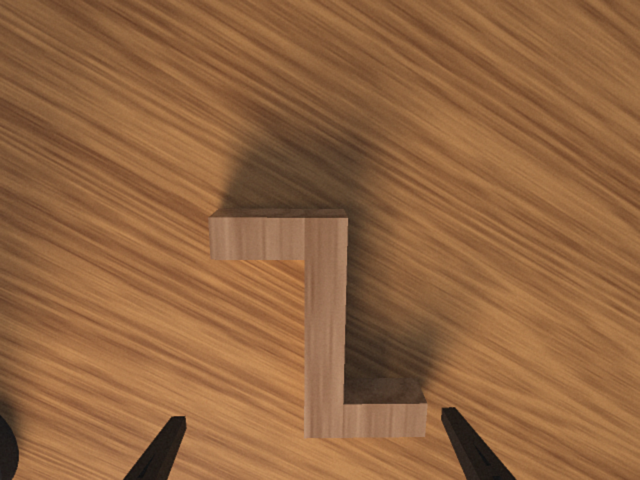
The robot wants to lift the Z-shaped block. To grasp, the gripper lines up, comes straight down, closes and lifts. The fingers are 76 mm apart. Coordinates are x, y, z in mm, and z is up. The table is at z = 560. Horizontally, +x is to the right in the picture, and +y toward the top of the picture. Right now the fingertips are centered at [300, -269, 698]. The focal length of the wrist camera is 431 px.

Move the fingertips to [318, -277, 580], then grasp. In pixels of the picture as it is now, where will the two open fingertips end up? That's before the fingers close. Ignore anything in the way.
[275, 296] and [409, 293]

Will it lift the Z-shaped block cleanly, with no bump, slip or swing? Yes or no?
Yes

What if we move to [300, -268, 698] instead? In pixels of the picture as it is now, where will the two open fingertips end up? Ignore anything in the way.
[185, 416] and [441, 408]

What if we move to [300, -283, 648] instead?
[221, 371] and [403, 366]

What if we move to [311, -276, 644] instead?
[247, 351] and [426, 345]

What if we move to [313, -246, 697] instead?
[226, 348] and [490, 340]

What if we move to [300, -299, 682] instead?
[204, 467] and [422, 460]

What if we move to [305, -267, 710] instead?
[189, 446] and [471, 436]
